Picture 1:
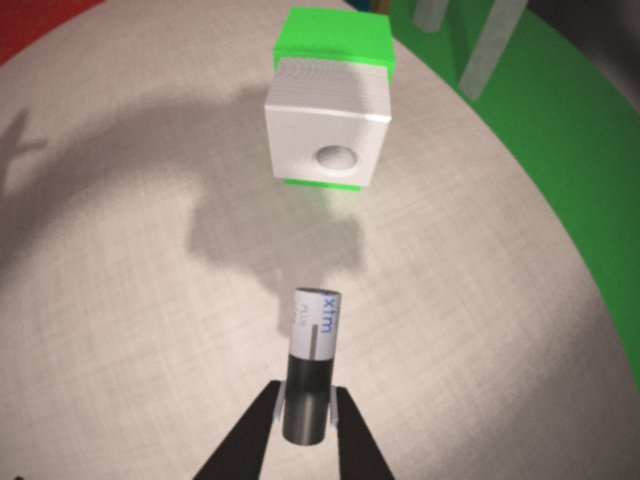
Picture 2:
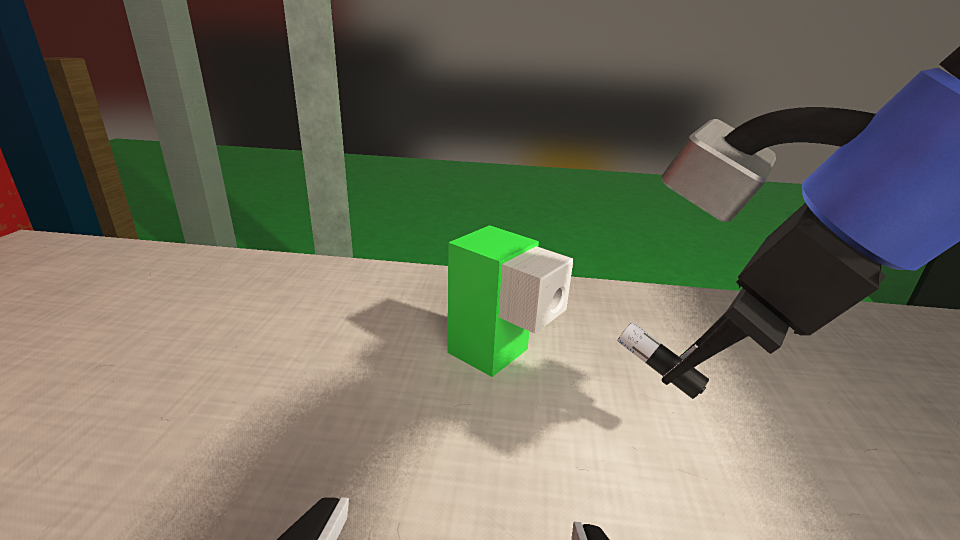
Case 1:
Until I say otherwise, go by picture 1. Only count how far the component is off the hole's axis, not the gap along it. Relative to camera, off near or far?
Far

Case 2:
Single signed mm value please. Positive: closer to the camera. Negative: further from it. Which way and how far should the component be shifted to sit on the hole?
2.3

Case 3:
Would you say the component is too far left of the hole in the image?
Yes

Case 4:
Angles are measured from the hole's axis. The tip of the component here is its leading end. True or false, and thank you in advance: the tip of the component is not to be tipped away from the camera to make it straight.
False
